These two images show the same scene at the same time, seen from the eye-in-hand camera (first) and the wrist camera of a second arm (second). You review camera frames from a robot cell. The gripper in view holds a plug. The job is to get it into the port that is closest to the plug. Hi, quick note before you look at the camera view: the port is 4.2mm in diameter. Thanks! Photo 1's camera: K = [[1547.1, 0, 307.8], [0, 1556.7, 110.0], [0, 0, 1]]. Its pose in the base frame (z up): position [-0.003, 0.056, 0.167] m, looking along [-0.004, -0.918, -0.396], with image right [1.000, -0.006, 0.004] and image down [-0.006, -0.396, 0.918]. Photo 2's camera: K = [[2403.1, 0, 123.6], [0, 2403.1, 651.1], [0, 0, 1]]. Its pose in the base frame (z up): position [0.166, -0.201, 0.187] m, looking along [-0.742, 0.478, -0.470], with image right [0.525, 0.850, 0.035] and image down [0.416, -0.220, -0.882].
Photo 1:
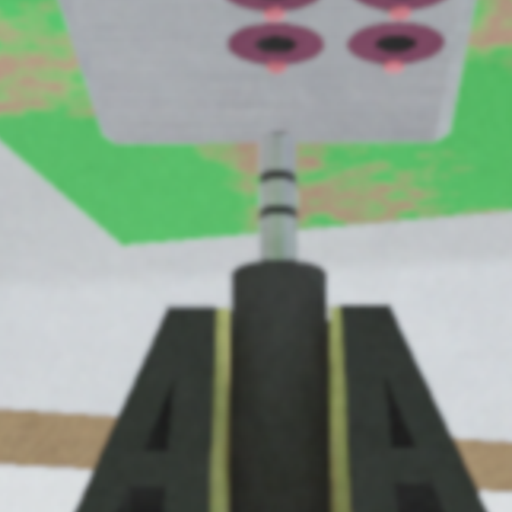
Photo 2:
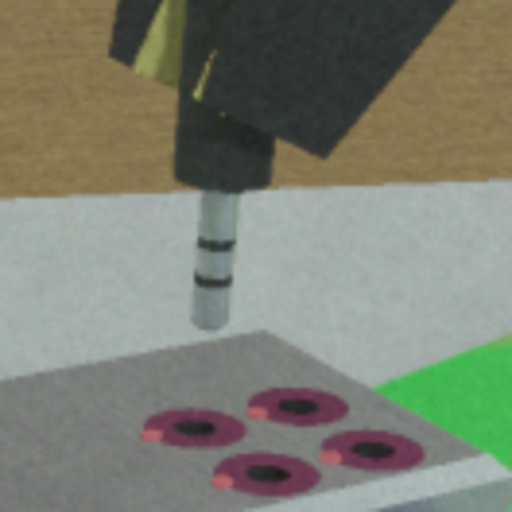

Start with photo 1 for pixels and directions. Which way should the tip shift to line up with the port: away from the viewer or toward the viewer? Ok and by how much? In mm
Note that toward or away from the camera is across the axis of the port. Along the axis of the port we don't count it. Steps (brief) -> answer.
Photo 1: tip at (277, 136), port at (275, 44)
Photo 2: tip at (208, 326), port at (195, 428)
Let g be the gap along the axis, d the offset away from photo 1's camera, and s the offset to the right in photo 1
s ≈ 0.2 mm
In photo 1 it looks 8.7 mm out along the axis: 0.9 g + 0.43 d = 8.7
In photo 2 it looks 0.8 mm across the axis (right is positive): -0.84 d + 0.54 s = 0.8
Solving: g = 10.1 mm, d = -0.8 mm
So: 0.8 mm away

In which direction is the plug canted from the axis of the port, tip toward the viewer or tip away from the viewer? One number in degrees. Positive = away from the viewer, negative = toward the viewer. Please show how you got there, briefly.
Tip at (277, 136)
30 mm back along its center line: (280, 449)
If it were straight, that would be at (276, 451)
The difference has a component of 2.0 px toward the viewer
At about 2.23 px/mm, that's 2.0 / 2.23 = 0.9 mm
Its tail end leans asin(0.9 / 30) = 2° that way, so its tip points away from the viewer
So: 2
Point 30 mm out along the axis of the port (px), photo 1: (274, 341)
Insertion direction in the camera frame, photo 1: [0.00, -0.92, 0.40]
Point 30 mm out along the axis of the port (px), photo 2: (211, 113)
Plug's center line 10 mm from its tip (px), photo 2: (218, 221)
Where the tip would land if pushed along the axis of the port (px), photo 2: (203, 427)
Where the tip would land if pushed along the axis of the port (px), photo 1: (278, 41)
